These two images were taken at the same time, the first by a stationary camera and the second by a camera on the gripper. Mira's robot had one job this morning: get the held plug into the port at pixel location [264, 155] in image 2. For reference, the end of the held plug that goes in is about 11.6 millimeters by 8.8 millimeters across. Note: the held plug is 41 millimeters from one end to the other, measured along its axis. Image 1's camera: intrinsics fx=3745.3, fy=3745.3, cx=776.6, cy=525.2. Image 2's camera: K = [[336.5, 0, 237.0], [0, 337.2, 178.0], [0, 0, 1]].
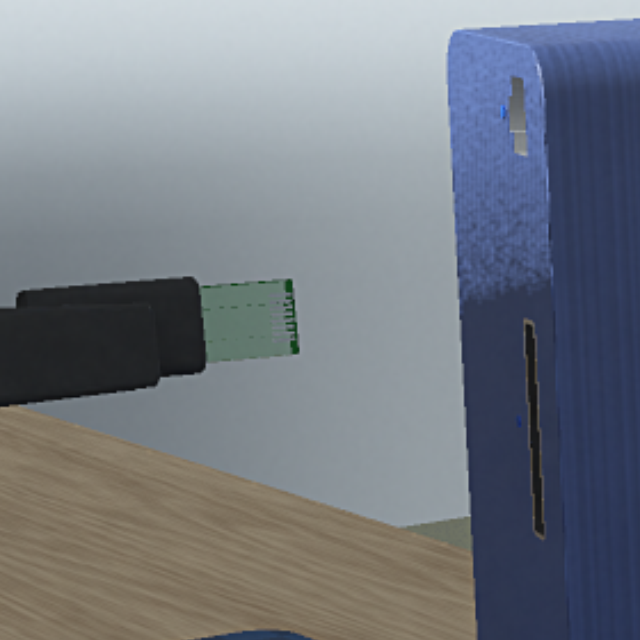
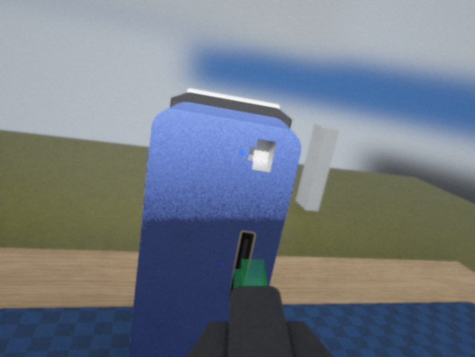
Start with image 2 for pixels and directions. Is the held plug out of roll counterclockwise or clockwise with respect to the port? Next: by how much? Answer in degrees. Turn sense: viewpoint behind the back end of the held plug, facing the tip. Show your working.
Across its tip, its midline runs from (237, 275) to (266, 275)
Matched to the port, that would run from (238, 273) to (266, 278)
So it's rolled about 10° counterclockwise
So: 10° counterclockwise

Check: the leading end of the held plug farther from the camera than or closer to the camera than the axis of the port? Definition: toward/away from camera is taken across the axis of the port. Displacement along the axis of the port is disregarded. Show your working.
Image 2: tip at (252, 275), port at (264, 155)
Image 1: tip at (291, 317), port at (519, 116)
Let g be the gap along the axis, d the offset away from image 2's camera, and s the offset to the right in image 2
s ≈ -10.4 mm
In image 2 it looks 33.2 mm out along the axis: 0.24 g + 0.96 d + 0.16 s = 33.2
In image 1 it looks 37.5 mm out along the axis: 0.96 g - 0.07 d - 0.26 s = 37.5
Solving: g = 38.2 mm, d = 26.8 mm
So: Farther

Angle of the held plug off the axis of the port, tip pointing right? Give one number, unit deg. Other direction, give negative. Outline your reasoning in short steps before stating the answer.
Tip at (252, 275)
20 mm back along its center line: (255, 322)
If it were straight, that would be at (255, 322)
The difference has a component of 0.0 px right
At about 4.07 px/mm, that's 0.0 / 4.07 = 0.0 mm
Its back end leans asin(0.0 / 20) = 0° that way
So: 0
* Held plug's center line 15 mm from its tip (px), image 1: (196, 325)
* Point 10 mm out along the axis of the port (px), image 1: (457, 120)
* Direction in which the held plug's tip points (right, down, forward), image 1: [0.94, -0.10, 0.32]
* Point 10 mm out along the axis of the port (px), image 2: (266, 162)
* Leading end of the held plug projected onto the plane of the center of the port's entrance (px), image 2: (248, 223)
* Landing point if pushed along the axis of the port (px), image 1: (526, 297)

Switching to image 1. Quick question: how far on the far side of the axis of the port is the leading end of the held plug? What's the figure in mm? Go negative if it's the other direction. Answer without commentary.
4.2

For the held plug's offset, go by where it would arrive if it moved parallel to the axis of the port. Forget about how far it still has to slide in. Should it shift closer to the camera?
Yes
